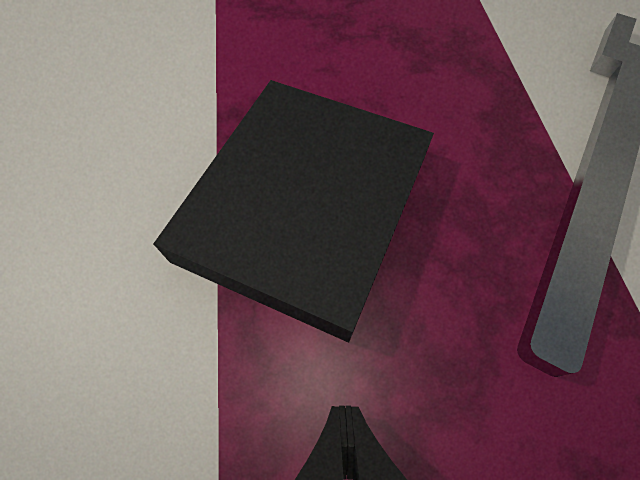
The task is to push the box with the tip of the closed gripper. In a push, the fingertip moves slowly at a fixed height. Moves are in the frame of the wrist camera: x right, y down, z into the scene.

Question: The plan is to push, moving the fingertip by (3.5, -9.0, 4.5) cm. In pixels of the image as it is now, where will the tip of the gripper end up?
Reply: (403, 215)

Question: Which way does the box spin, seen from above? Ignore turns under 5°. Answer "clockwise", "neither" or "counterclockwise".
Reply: neither

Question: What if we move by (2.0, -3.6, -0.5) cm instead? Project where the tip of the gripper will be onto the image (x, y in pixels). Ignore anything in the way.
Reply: (395, 338)
